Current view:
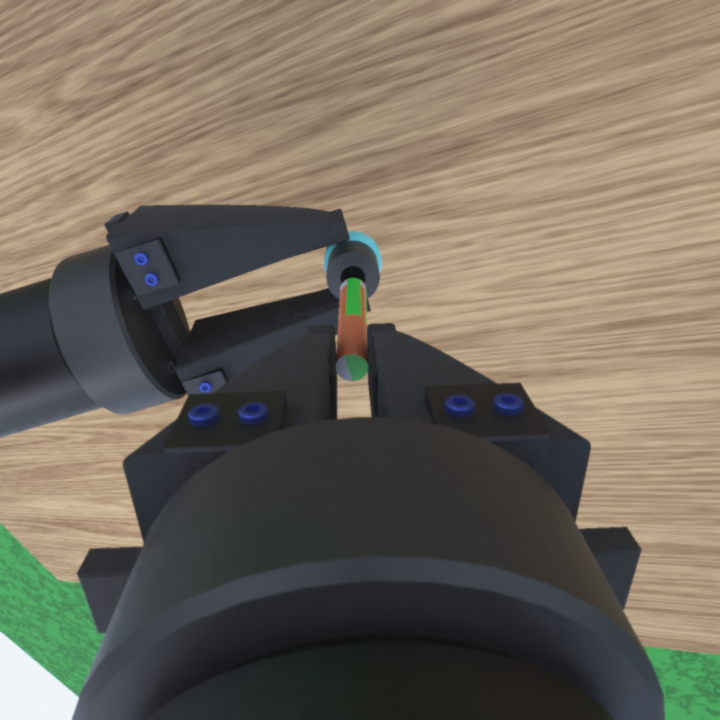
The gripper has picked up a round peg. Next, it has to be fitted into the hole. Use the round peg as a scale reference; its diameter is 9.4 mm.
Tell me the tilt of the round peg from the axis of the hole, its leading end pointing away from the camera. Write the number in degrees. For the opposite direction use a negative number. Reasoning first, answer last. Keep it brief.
Leading end at (353,289)
50 mm back along its center line: (351,366)
If it were straight, that would be at (355,356)
The difference has a component of 10.5 px away from the camera
At about 3.04 px/mm, that's 10.5 / 3.04 = 3.5 mm
Its back end leans asin(3.5 / 50) = 4° that way, so its leading end points toward the camera
=> -4
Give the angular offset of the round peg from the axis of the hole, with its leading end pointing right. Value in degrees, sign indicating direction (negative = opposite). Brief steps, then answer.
Leading end at (353,289)
50 mm back along its center line: (351,366)
If it were straight, that would be at (355,356)
The difference has a component of 3.7 px left
At about 3.49 px/mm, that's 3.7 / 3.49 = 1.1 mm
Its back end leans asin(1.1 / 50) = 1° that way, so its leading end points right
=> 1
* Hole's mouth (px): (353,278)
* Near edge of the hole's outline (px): (352,266)
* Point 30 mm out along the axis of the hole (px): (354,310)
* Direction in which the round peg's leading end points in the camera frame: [0.00, -0.55, 0.83]
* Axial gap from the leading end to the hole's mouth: 11.8 mm
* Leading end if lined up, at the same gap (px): (353,289)
